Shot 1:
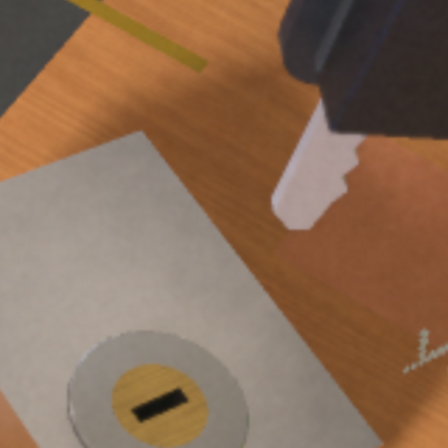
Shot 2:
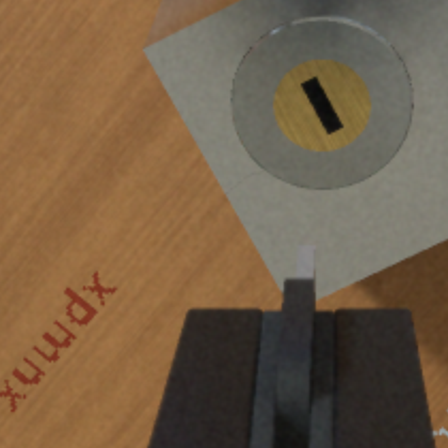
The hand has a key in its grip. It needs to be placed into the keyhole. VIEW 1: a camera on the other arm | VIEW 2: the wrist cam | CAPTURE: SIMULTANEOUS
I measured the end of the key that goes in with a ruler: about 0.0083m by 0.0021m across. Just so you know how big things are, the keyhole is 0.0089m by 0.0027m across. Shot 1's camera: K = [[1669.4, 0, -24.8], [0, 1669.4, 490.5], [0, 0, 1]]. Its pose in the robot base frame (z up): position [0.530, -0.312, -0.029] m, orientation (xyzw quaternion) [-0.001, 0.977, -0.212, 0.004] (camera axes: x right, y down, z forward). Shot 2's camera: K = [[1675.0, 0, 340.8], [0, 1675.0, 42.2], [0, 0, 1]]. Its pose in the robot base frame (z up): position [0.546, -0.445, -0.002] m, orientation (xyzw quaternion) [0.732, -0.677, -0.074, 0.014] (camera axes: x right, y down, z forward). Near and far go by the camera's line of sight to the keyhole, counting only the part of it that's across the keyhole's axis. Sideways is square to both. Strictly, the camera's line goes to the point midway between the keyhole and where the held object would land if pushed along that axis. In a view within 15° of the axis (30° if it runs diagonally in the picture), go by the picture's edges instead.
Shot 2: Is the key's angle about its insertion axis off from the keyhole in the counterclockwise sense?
No.
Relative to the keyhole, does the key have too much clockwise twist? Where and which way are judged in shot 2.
Yes.
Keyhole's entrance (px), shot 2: [322, 105]
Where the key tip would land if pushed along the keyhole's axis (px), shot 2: [313, 142]
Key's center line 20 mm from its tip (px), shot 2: [302, 343]
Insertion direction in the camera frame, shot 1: [-0.16, 0.50, 0.85]
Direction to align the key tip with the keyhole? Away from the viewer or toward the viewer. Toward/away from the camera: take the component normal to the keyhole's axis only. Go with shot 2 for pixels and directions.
Toward
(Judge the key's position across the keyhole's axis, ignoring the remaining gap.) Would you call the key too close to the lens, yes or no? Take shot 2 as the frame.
No
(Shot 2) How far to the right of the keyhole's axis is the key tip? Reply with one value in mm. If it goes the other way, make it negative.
-1.0
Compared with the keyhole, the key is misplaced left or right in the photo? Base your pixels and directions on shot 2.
Left
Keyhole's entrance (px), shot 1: [159, 405]
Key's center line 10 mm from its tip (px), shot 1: [325, 169]
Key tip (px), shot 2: [307, 266]
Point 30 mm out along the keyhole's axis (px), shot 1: [218, 279]
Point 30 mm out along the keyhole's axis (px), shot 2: [319, 181]
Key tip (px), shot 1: [297, 222]
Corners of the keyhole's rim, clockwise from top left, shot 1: [129, 409], [179, 387], [189, 401], [140, 423]
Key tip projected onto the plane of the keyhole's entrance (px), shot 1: [199, 413]
